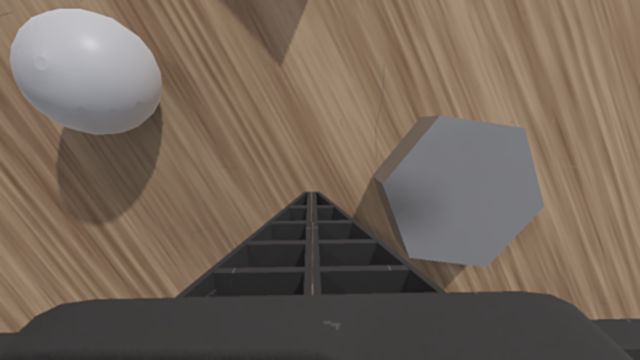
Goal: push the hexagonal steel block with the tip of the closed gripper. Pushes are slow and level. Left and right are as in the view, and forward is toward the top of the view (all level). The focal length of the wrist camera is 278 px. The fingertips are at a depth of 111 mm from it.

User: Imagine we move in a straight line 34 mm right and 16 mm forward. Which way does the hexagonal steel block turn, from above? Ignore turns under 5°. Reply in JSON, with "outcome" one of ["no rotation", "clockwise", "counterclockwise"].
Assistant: {"outcome": "clockwise"}

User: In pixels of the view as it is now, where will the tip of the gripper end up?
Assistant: (398, 164)

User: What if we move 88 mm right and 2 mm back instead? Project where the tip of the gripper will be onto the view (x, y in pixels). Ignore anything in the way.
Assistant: (525, 207)
